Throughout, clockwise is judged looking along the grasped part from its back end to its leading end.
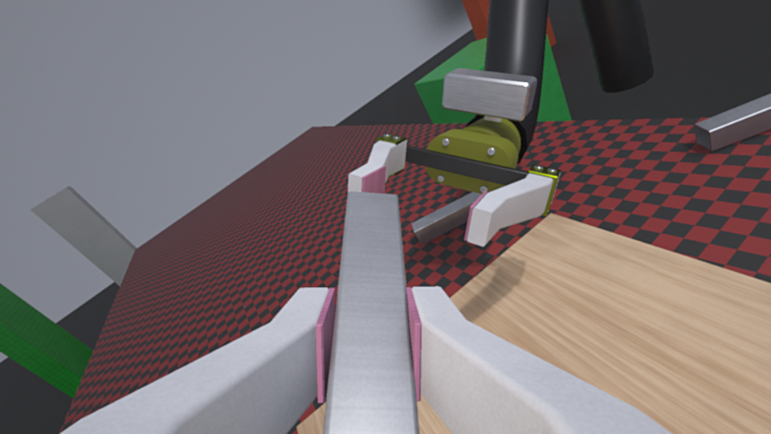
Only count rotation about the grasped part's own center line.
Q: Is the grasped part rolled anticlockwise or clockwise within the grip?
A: Clockwise

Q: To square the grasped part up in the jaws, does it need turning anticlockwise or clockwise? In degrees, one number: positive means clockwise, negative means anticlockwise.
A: -5
